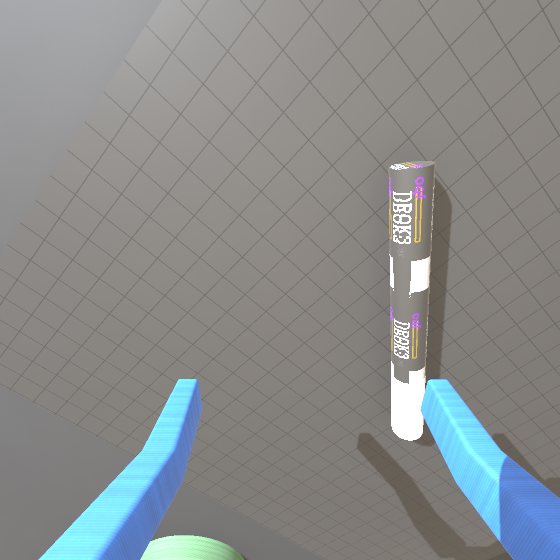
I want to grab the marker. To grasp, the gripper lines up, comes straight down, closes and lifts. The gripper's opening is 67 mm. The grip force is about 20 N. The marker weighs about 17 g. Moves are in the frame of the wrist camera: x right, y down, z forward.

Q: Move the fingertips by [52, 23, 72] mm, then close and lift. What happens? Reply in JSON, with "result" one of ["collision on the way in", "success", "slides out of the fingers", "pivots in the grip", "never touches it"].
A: {"result": "success"}
